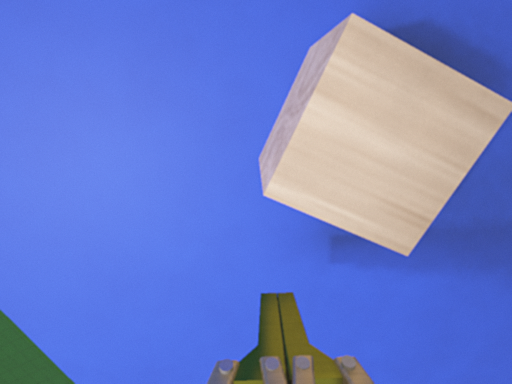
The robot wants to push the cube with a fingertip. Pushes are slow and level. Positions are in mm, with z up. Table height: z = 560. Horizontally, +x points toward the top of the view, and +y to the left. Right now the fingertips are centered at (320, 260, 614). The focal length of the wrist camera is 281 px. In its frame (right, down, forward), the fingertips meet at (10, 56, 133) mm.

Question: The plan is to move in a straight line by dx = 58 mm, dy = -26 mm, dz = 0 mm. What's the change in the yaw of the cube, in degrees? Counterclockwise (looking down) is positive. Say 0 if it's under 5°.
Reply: 0

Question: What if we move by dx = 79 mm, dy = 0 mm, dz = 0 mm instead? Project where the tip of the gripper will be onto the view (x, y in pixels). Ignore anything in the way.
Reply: (281, 143)

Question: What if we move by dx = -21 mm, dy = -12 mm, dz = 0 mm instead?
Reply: (300, 343)

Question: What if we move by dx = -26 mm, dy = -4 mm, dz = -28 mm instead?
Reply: (277, 309)

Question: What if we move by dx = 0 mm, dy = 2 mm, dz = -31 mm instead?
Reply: (268, 271)

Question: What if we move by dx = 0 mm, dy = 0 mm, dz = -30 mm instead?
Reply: (272, 271)

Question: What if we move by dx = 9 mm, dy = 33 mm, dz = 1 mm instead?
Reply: (206, 295)

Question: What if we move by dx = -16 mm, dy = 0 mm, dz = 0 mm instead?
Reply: (276, 335)
